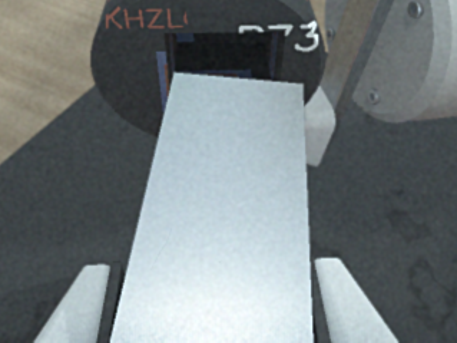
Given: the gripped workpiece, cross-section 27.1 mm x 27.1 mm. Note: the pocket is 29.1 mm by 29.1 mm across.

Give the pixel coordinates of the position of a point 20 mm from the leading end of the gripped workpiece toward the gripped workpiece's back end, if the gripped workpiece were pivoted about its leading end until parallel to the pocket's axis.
(242, 195)
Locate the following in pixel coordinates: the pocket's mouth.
(224, 76)
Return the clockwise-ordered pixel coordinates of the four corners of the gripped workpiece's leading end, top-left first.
(174, 71), (302, 83), (288, 148), (182, 137)
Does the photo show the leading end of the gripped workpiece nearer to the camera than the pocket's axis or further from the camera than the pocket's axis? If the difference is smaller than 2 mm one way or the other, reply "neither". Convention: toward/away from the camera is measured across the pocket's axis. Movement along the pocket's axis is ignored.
neither
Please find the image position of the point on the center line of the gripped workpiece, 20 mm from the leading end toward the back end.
(227, 201)
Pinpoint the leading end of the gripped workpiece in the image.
(236, 113)
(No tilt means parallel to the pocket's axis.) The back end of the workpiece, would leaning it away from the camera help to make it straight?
No
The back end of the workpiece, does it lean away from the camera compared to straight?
Yes
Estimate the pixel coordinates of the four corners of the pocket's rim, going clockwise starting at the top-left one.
(163, 33), (286, 31), (276, 112), (171, 114)
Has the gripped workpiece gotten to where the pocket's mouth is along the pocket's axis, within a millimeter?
No
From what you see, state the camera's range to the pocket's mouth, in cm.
11.1 cm
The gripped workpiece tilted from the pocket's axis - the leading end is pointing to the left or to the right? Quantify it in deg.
8 deg right
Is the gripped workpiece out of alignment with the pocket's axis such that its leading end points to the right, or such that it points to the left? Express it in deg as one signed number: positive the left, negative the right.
-8
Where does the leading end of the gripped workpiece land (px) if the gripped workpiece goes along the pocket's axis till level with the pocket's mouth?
(233, 74)
